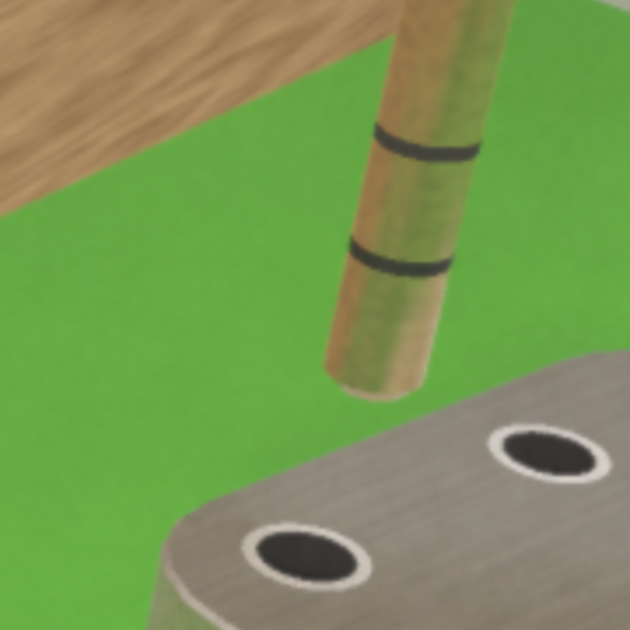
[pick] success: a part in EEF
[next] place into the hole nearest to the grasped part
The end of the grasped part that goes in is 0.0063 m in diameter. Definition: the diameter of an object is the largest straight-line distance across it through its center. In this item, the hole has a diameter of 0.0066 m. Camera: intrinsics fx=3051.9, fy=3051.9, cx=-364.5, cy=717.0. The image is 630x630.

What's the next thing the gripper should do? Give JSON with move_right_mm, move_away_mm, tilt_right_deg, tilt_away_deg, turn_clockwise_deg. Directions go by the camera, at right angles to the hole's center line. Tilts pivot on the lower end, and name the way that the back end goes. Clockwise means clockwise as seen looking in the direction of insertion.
{"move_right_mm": -1.5, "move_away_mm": -2.4, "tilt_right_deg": 0, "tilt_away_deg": 0, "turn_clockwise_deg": 0}
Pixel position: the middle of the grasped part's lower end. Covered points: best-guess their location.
(369, 384)
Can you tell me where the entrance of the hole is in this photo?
(306, 556)
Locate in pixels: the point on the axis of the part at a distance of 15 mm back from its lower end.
(420, 165)
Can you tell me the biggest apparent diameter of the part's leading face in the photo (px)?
71
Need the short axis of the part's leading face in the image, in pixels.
30
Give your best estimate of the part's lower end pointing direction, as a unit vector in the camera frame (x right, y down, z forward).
[-0.07, 0.83, 0.55]
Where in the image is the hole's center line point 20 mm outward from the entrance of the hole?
(370, 277)
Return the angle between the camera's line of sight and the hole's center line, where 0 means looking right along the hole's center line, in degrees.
61
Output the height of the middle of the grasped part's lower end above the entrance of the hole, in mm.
11.8
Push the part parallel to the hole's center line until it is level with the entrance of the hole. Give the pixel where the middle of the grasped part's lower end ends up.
(333, 544)
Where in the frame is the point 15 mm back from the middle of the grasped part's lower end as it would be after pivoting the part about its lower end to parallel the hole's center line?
(420, 165)
